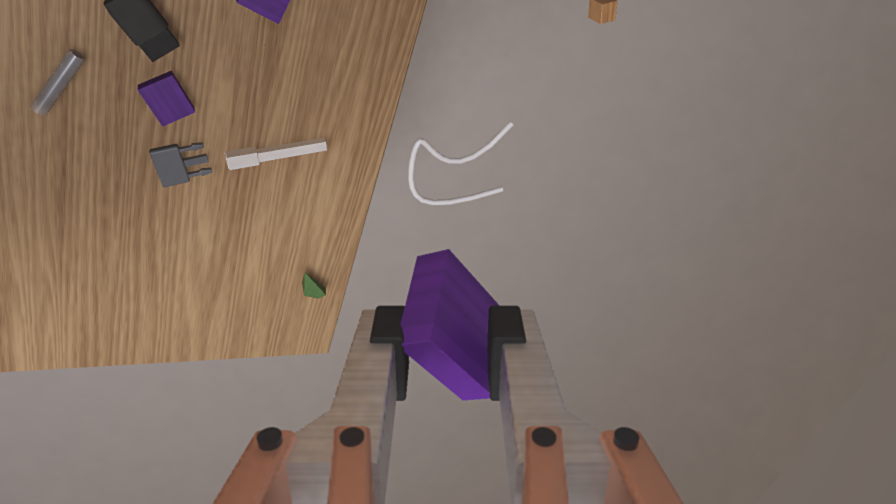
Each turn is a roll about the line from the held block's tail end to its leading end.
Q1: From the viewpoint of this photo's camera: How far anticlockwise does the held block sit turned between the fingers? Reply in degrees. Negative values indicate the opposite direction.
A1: 31
